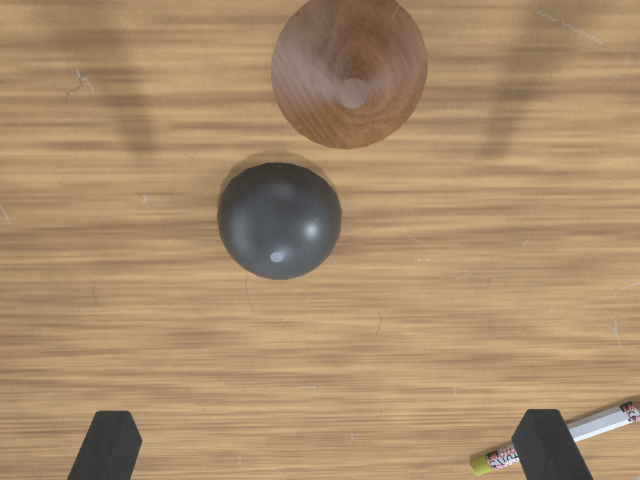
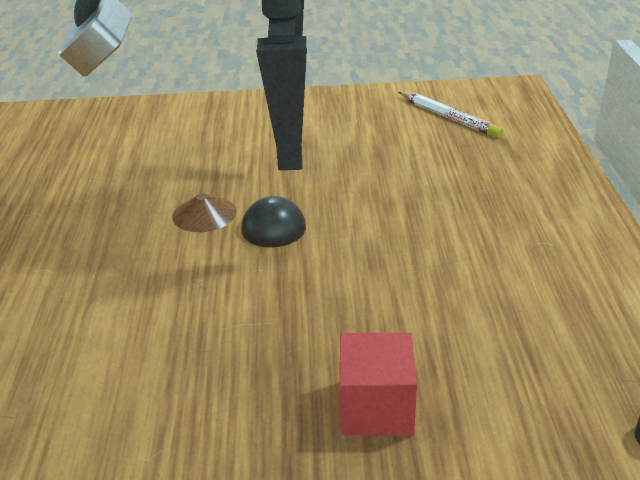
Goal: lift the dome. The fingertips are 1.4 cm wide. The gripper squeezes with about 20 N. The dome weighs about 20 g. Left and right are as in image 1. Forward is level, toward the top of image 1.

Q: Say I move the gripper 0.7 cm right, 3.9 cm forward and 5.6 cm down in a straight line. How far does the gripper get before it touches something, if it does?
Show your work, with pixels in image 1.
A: Path of the gripper's tip: [329, 425] to [345, 206]
Height above the table: 8.0 cm to 2.4 cm
Nothing is in the way.
Answer: All the way
